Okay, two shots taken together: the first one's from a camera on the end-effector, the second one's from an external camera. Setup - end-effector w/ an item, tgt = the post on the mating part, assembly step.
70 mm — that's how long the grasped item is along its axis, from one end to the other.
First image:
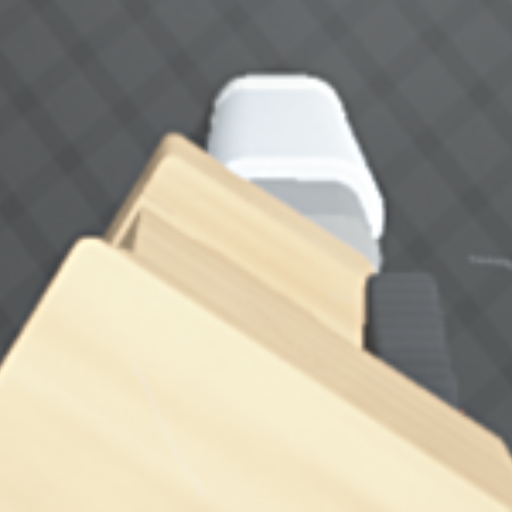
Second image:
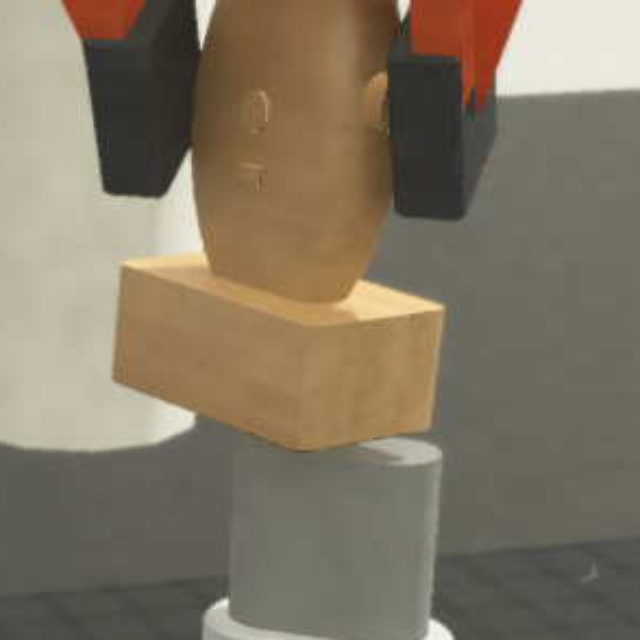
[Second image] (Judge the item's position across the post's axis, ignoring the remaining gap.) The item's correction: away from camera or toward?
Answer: Toward the camera.
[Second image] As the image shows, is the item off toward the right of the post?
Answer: No
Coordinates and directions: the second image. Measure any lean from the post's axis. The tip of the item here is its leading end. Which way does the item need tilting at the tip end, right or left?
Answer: Right
